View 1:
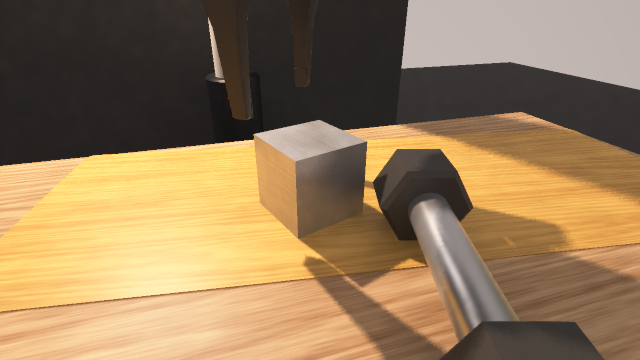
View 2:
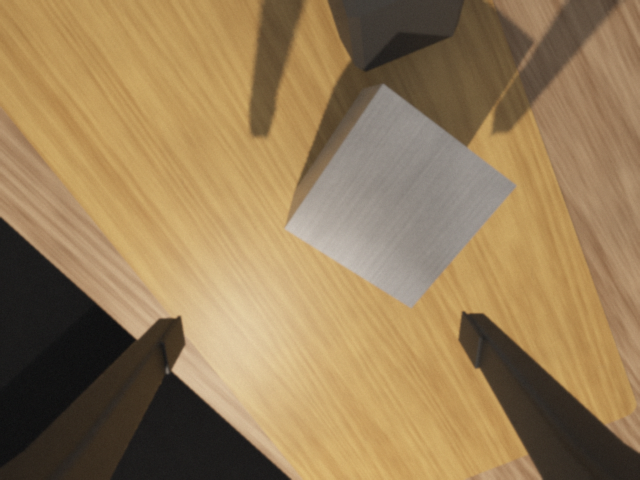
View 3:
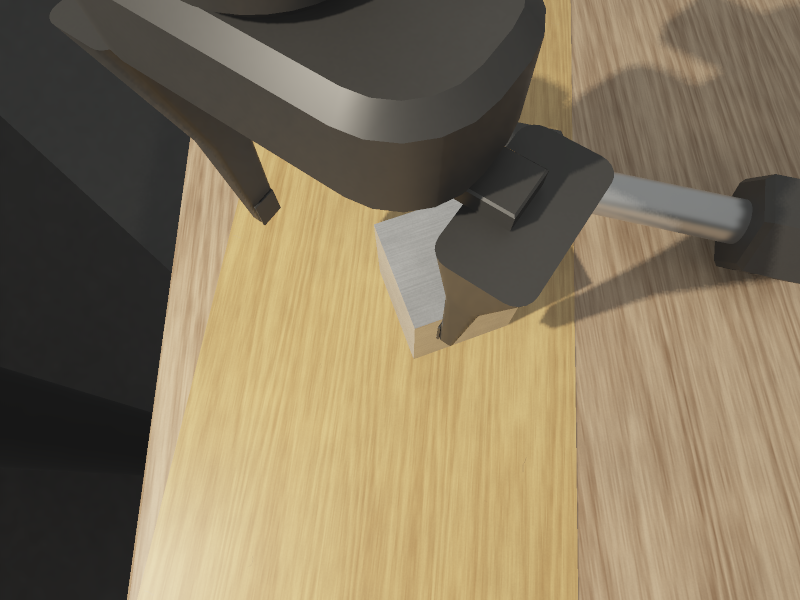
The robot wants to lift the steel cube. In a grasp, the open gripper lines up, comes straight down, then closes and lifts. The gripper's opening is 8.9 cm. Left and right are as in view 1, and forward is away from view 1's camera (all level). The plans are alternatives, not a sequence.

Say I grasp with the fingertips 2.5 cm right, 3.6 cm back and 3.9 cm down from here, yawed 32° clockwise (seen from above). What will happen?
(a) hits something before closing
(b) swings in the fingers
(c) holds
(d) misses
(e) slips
c

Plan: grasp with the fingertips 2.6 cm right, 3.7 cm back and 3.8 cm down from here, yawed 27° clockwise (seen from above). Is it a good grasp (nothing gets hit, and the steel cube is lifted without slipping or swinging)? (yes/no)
yes

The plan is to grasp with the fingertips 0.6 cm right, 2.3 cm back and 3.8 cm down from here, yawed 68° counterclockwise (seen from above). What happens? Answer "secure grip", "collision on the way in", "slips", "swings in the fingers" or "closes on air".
collision on the way in
